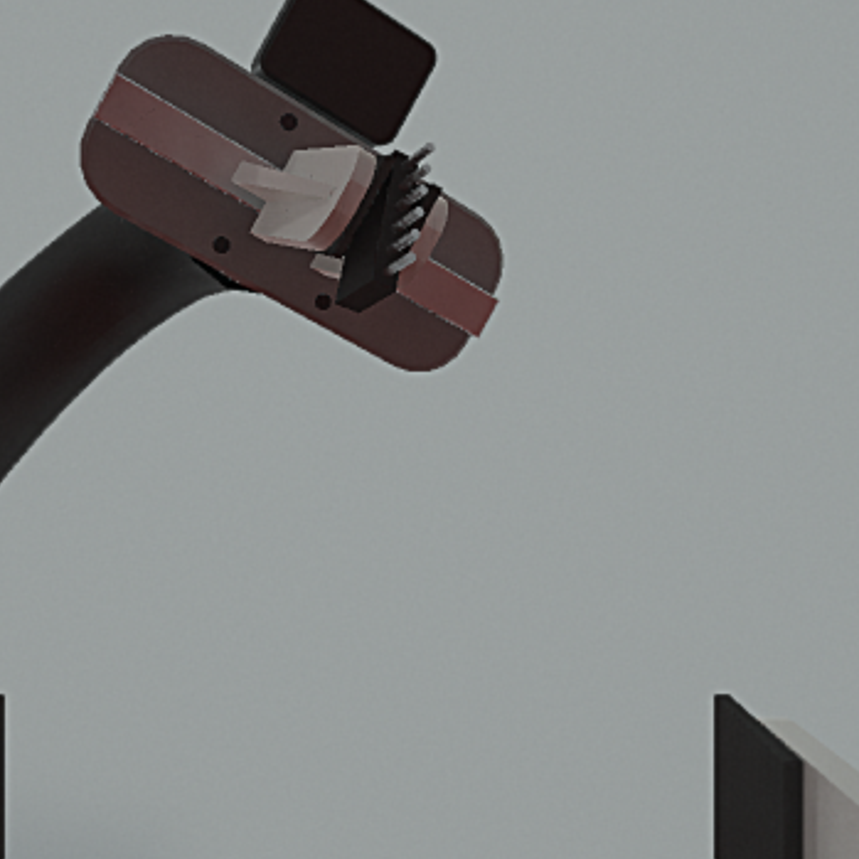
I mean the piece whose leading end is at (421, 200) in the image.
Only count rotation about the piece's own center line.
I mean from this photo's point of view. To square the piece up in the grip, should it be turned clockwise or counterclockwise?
Clockwise
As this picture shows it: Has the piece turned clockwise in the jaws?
No
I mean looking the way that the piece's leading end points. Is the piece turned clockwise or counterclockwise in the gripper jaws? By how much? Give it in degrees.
Clockwise, 10 deg
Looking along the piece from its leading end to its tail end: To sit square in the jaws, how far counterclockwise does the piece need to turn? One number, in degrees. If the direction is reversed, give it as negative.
-10
